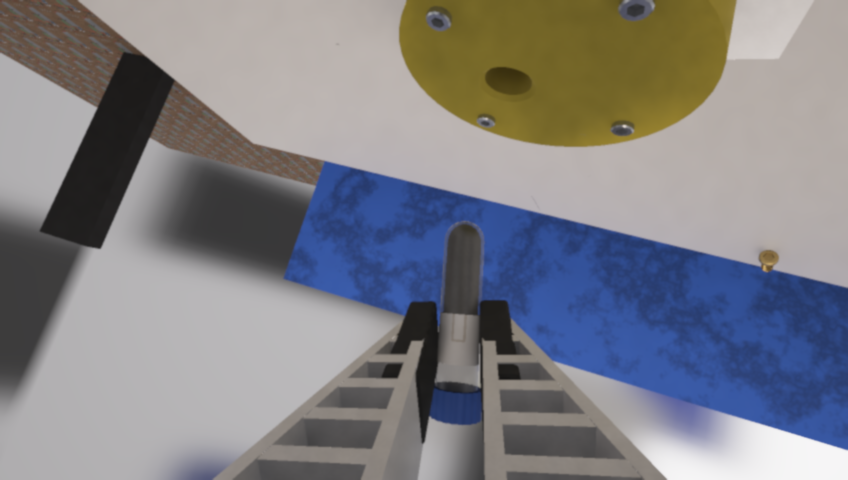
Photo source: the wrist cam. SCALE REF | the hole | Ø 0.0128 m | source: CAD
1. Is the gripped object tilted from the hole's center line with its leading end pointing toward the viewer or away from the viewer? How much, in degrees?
1° toward
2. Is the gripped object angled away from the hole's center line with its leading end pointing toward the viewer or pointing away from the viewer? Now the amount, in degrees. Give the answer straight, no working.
1° toward
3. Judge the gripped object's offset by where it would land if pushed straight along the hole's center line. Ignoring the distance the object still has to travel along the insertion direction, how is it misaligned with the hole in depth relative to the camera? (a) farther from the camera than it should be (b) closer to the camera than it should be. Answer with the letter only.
a
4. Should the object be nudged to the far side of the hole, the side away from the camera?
No
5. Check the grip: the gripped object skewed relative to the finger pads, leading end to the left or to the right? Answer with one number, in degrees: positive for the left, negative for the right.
-5
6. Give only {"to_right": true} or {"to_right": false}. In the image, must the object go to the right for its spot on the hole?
{"to_right": true}
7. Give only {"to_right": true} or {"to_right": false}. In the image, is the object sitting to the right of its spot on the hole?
{"to_right": false}
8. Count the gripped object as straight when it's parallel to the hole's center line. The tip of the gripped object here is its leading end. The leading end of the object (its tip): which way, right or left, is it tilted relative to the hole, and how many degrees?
Left, 12°
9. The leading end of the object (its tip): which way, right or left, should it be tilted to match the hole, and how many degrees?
Right, 12°
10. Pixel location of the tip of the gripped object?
[465, 222]
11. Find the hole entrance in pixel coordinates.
[506, 85]
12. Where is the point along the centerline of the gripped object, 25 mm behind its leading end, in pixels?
[460, 307]
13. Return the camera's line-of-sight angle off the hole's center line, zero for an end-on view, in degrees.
58
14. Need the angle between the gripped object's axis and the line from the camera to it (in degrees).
79
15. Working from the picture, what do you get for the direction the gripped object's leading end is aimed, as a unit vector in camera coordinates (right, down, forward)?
[0.07, -0.98, 0.16]
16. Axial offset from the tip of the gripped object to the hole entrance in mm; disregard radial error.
35.1 mm
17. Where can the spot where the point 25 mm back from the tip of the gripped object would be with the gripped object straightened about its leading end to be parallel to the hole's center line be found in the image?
[442, 303]
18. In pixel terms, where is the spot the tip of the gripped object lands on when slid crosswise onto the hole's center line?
[473, 207]
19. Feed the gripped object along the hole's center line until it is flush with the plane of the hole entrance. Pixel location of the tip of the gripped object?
[494, 116]
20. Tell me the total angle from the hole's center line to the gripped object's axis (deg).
12
